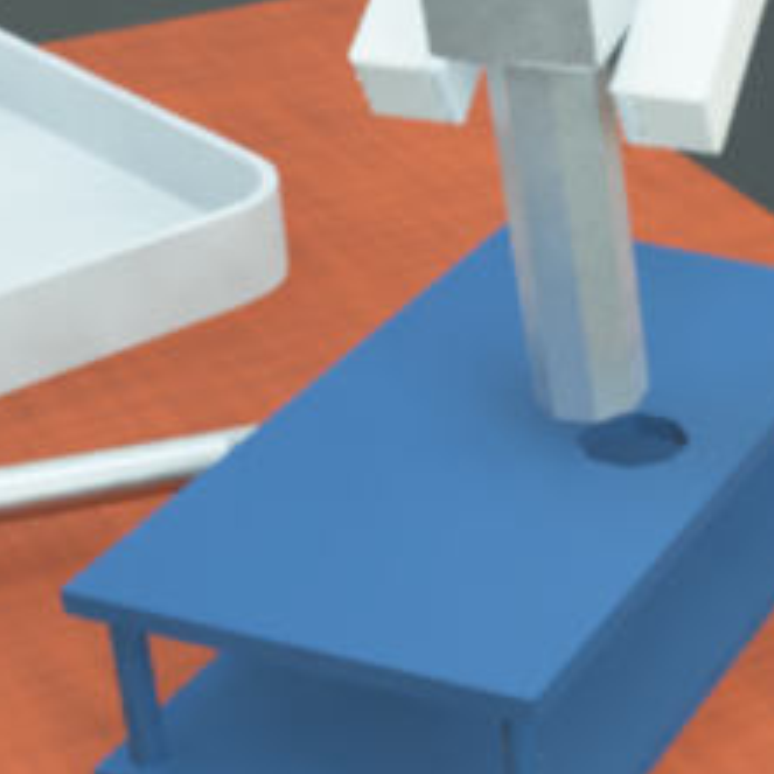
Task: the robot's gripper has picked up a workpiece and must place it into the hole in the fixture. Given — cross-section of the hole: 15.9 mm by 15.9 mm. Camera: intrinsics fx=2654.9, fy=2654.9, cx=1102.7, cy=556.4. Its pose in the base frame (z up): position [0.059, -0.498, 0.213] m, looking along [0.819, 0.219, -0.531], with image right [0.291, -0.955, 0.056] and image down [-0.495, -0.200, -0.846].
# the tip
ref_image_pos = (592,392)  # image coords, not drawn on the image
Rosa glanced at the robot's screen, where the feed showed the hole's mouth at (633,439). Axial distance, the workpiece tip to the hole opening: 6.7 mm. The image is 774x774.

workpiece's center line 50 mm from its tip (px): (551,90)
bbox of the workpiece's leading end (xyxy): [537, 363, 646, 421]
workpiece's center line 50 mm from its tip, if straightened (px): (575,78)
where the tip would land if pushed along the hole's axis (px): (594,430)
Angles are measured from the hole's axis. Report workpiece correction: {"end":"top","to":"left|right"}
{"end":"top","to":"right"}
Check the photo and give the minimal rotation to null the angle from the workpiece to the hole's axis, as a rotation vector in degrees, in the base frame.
[2, 5, 0]
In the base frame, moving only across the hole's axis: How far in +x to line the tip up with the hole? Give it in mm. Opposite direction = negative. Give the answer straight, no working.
-0.4
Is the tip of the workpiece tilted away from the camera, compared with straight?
Yes
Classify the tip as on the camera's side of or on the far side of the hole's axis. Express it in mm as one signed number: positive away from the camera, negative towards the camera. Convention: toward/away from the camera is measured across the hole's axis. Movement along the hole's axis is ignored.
3.3
